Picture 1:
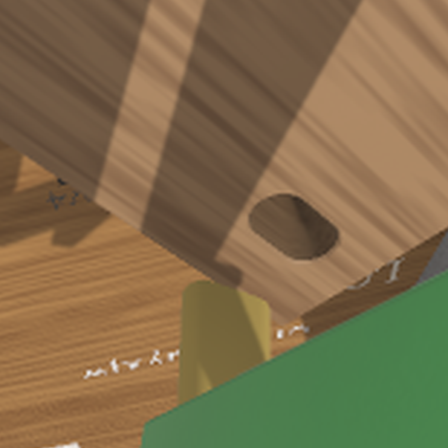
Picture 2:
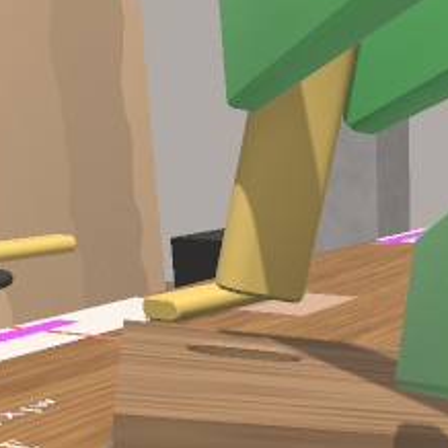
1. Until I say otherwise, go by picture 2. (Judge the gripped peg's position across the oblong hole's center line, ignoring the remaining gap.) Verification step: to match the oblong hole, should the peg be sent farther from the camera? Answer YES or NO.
NO
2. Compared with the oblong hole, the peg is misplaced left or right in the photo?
Right
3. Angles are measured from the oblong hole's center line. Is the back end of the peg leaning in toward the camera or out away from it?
away
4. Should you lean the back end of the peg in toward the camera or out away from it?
toward
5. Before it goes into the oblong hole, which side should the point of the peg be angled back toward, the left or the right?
It should be angled back toward the right.
